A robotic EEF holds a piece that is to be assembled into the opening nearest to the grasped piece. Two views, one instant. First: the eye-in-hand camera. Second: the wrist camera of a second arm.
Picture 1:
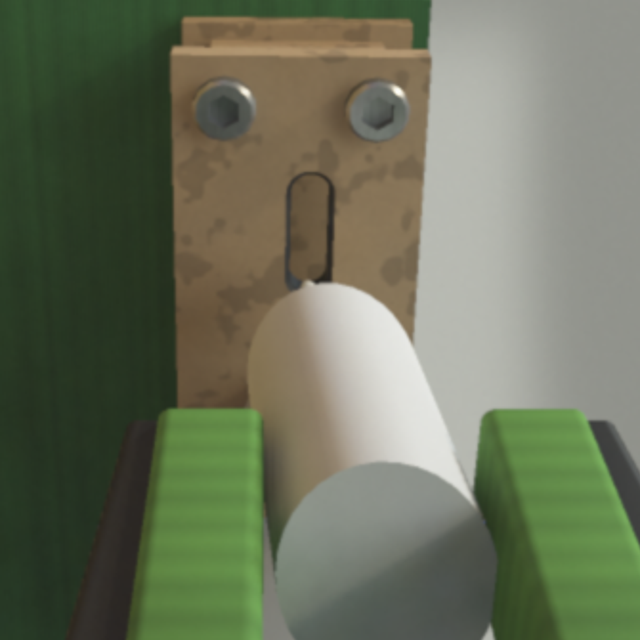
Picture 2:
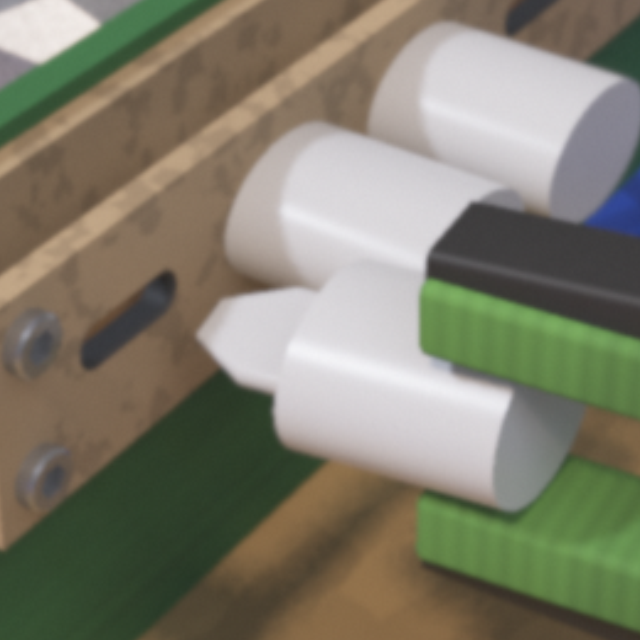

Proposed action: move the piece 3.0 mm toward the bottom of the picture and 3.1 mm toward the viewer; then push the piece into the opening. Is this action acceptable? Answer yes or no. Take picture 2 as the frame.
No. Tilt the piece's rear end 5.7 degrees toward the bottom of the picture and 2.5 degrees away from the viewer, pivoting on its tip. Roll it 15.2 degrees clockwise, as seen from its rear end. Then make that move, and slide it straight in.

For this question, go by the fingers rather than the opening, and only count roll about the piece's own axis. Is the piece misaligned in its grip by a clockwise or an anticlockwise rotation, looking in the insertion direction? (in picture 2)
Anticlockwise
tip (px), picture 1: [311, 302]
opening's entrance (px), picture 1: [309, 236]
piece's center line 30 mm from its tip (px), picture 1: [368, 507]
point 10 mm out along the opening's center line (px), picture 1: [313, 279]
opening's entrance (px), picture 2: [129, 319]
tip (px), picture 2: [211, 319]
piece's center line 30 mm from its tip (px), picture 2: [476, 390]
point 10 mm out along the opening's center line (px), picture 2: [212, 353]
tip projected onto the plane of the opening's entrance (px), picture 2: [156, 297]
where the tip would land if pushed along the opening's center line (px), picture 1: [309, 272]
